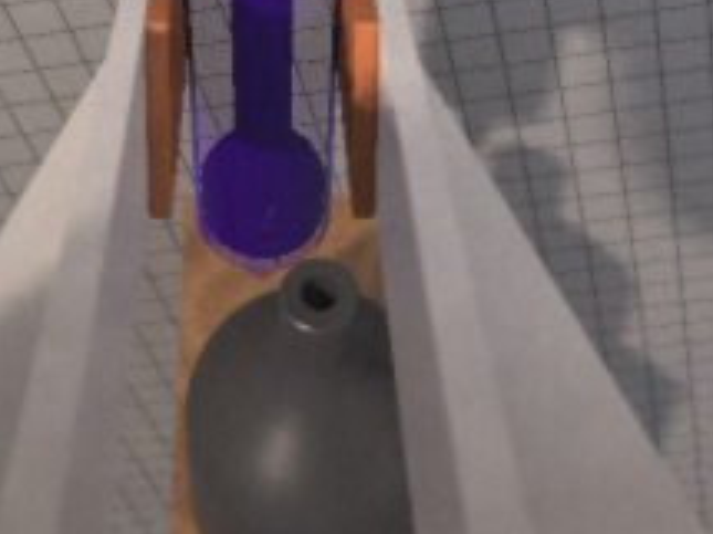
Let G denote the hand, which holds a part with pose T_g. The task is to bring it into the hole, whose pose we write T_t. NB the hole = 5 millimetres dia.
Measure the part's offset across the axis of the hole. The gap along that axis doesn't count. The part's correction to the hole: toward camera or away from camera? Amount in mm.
Toward camera, 4 mm.
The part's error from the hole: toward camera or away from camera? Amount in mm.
Away from camera, 4 mm.
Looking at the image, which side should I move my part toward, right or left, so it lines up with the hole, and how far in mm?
Right, 7 mm
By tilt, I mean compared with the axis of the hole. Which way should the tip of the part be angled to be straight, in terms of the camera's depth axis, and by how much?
Toward the camera, 2.1°
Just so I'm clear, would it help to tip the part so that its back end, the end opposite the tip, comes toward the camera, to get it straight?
No
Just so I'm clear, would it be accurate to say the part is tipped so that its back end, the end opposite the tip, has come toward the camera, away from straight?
Yes
